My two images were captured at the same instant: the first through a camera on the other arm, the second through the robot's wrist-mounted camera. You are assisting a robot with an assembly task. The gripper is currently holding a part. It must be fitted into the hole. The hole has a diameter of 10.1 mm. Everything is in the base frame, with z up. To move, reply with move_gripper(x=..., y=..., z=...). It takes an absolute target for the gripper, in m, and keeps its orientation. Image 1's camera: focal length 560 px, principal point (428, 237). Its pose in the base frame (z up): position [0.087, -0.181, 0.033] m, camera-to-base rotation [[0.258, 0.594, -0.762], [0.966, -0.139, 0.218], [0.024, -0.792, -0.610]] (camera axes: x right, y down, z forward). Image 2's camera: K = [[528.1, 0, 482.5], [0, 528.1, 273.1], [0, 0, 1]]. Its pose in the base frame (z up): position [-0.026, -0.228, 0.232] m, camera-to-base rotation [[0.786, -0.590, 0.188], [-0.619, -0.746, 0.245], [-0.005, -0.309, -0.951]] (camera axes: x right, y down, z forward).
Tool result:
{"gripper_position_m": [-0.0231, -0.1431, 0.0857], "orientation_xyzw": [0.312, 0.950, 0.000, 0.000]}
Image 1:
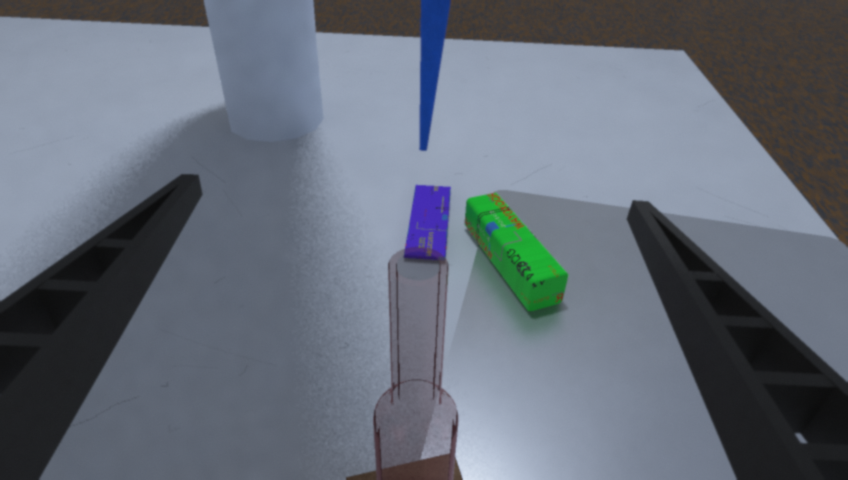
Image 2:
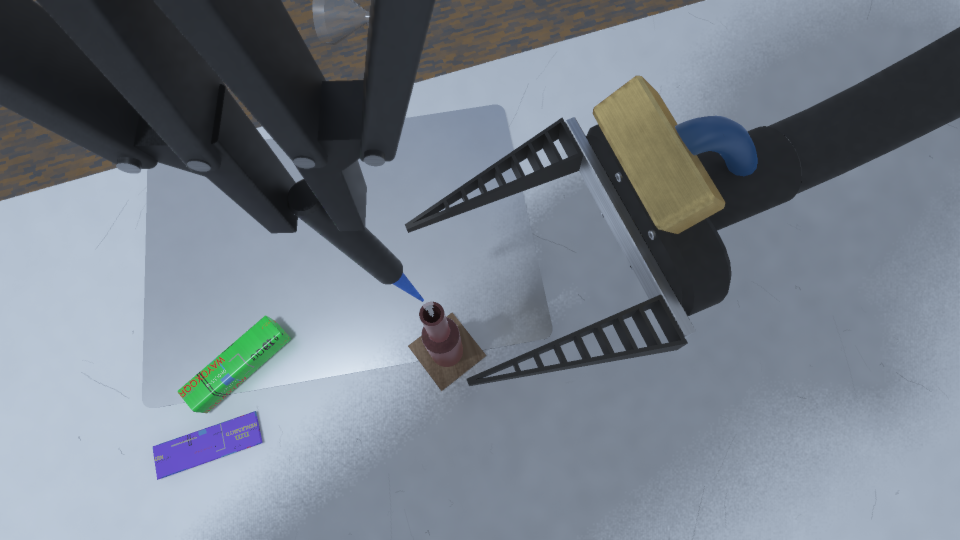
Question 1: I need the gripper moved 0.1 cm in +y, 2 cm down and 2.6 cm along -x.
move_gripper(x=-0.0491, y=-0.1421, z=0.0657)
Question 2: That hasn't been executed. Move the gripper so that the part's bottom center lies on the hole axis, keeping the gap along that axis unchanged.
move_gripper(x=-0.0217, y=-0.1441, z=0.0857)
